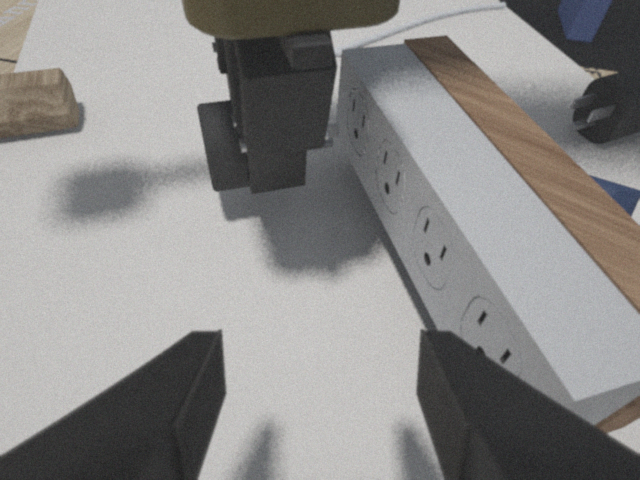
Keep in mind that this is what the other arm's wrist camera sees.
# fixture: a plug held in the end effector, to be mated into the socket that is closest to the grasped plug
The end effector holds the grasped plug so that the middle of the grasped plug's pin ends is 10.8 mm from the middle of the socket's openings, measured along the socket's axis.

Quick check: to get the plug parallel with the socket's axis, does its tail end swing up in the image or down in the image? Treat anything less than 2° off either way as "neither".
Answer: neither
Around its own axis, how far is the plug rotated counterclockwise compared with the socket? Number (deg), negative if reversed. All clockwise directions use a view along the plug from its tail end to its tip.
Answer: 0
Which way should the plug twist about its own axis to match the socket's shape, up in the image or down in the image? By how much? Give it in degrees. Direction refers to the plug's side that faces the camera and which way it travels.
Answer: 0°
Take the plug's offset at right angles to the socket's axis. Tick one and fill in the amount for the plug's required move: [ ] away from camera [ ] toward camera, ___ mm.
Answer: Toward camera, 3.8 mm
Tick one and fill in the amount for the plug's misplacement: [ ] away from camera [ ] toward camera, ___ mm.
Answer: Away from camera, 3.8 mm
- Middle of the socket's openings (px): (357, 122)
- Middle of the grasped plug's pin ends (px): (333, 131)
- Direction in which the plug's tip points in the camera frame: [0.96, -0.19, 0.22]
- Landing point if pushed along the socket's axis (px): (355, 127)
